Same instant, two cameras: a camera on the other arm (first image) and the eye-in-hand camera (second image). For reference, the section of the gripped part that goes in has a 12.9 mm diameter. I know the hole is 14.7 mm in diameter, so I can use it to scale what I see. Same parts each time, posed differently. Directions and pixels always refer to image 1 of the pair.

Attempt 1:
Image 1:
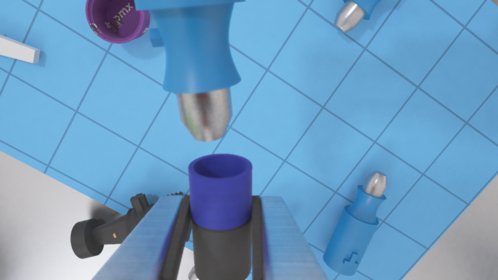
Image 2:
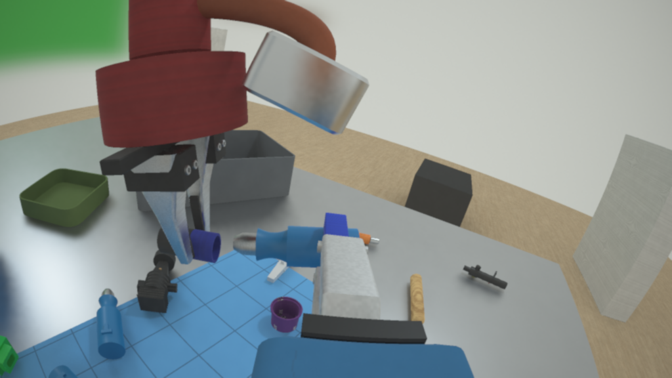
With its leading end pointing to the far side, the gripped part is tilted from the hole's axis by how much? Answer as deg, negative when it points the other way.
2
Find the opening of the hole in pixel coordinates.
(220, 165)
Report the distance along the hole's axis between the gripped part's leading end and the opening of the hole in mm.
10.3 mm

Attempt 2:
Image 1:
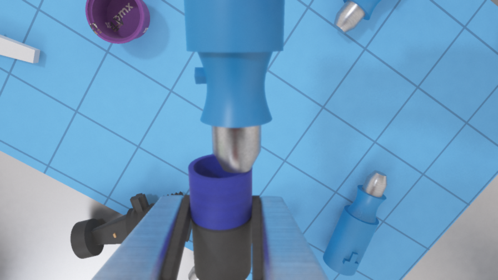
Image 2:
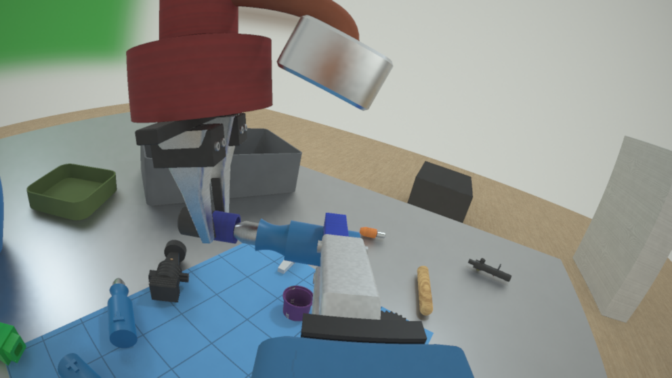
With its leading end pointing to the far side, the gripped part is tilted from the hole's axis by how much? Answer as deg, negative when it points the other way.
-4
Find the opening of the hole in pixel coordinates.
(220, 165)
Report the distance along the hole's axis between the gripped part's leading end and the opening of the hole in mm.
0.4 mm

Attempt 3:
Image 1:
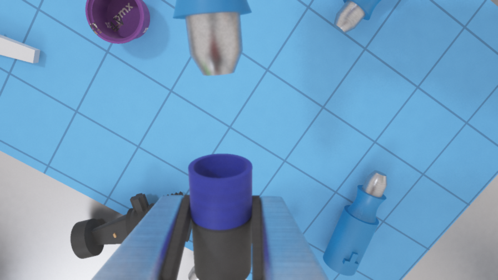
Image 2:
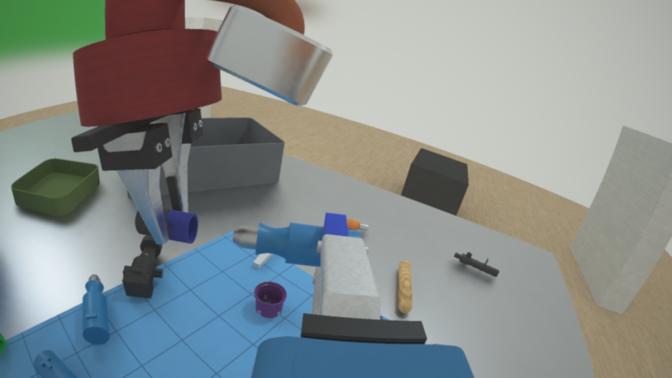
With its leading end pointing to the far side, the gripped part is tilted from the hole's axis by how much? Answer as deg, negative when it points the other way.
-4
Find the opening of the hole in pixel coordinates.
(220, 165)
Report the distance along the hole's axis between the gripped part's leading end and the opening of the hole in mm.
25.1 mm

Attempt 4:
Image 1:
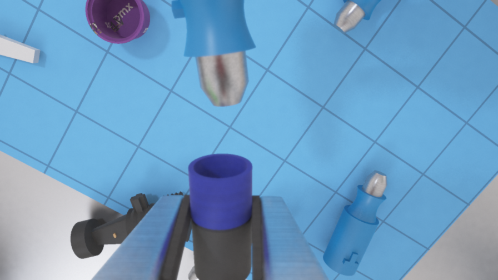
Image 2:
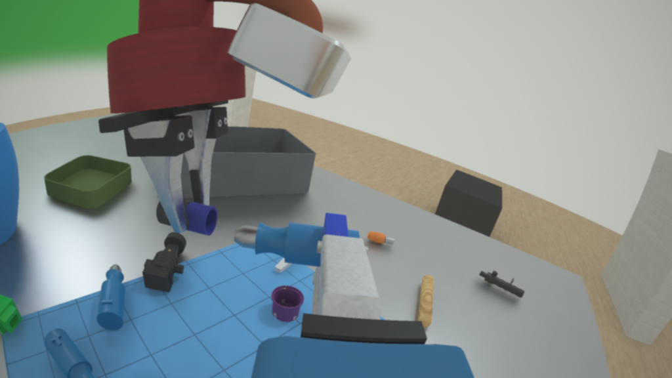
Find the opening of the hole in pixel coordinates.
(220, 165)
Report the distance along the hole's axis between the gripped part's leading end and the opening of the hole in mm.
16.7 mm
